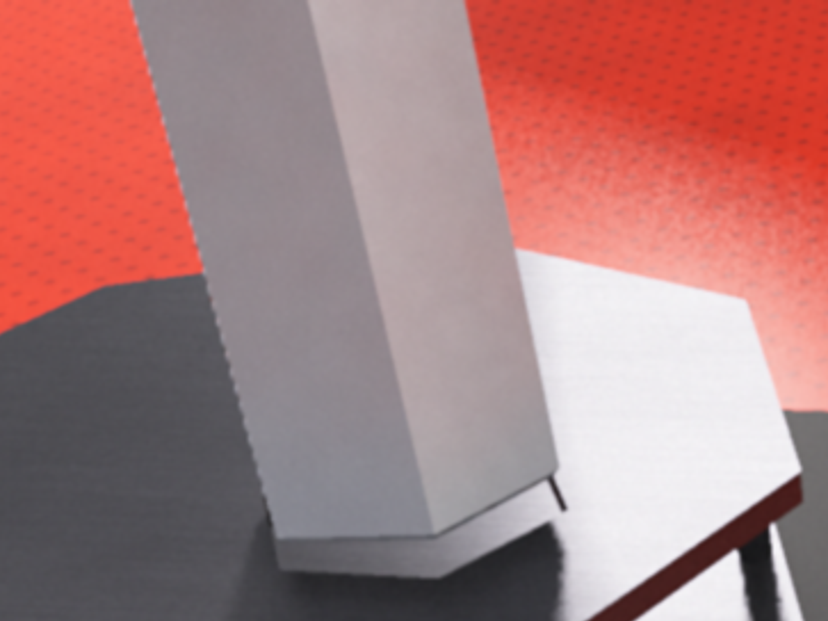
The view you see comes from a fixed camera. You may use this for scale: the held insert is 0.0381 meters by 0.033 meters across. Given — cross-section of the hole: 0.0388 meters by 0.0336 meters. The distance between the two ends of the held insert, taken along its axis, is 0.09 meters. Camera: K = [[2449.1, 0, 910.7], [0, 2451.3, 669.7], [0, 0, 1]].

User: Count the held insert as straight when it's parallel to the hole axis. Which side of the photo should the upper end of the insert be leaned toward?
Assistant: The right.

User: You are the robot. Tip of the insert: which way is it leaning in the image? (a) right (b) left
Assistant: a

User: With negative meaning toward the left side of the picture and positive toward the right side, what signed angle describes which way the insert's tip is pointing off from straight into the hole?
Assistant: +2°

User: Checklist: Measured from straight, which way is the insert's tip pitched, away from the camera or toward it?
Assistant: The tip is pitched 3° toward the camera.

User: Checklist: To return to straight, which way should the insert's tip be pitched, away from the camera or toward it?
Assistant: The tip should be pitched 3° away from the camera.

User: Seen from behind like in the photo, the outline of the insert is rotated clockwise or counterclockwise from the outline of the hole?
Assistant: counterclockwise
